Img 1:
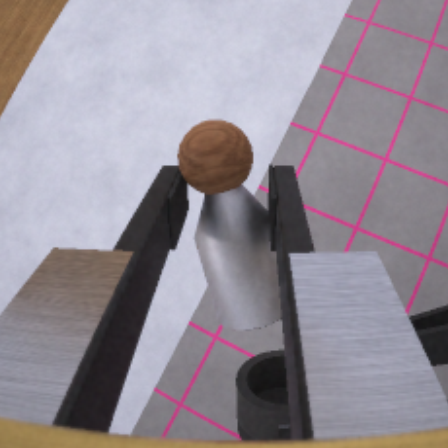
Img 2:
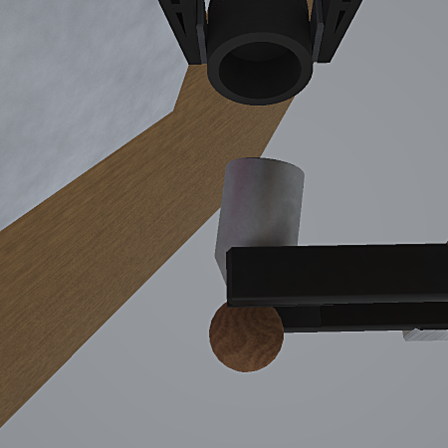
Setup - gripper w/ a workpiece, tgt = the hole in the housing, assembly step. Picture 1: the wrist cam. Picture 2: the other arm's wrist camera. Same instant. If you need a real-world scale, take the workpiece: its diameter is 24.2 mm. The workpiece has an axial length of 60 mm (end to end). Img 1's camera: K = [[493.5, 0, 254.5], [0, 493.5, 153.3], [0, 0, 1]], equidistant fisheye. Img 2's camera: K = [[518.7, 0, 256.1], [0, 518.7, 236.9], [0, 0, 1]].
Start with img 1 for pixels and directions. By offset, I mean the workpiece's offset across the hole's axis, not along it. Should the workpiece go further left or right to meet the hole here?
right
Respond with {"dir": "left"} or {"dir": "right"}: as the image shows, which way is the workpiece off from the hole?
{"dir": "left"}
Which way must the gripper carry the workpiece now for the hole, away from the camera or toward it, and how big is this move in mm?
Away from the camera, 1.4 mm.
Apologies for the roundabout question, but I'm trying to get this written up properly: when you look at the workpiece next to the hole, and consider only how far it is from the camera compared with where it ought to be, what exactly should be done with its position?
Move it farther from the camera
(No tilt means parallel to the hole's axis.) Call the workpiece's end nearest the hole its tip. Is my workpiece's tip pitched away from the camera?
No.
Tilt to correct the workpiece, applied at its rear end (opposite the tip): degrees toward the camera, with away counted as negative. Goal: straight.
7°
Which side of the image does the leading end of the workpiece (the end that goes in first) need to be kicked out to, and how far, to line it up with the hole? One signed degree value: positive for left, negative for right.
14°
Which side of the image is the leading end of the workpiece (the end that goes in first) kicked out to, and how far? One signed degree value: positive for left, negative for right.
-14°
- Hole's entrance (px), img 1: [284, 378]
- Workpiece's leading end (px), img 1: [256, 311]
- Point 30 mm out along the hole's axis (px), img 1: [287, 307]
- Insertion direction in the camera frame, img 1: [0.00, 0.96, 0.27]
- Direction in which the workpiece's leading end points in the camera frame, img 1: [0.24, 0.96, 0.13]
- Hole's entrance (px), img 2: [260, 72]
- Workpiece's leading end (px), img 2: [265, 170]
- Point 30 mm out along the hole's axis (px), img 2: [262, 154]
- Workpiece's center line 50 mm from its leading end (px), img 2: [246, 335]
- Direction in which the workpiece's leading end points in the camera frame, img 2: [0.11, -0.98, 0.16]
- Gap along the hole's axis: 29.4 mm
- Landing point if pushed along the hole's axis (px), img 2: [262, 92]
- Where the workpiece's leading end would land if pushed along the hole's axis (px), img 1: [256, 381]
